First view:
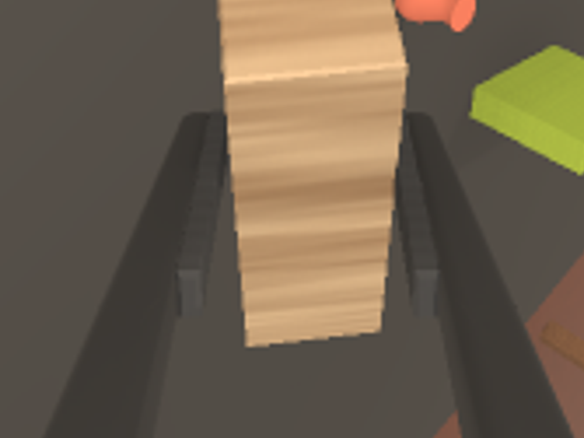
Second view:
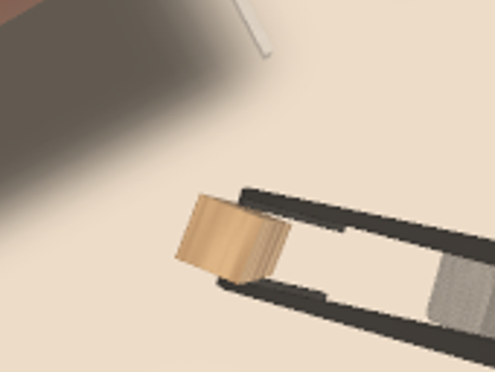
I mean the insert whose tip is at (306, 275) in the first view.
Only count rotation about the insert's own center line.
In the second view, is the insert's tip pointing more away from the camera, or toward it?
Toward
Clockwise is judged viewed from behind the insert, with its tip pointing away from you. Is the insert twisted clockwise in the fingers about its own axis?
No
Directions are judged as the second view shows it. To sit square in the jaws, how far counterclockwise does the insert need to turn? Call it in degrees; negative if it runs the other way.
6.6
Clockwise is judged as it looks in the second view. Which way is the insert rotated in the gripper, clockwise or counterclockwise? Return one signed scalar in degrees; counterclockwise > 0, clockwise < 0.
-6.6
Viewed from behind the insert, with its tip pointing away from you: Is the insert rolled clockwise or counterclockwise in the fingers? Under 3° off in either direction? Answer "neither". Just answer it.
Counterclockwise
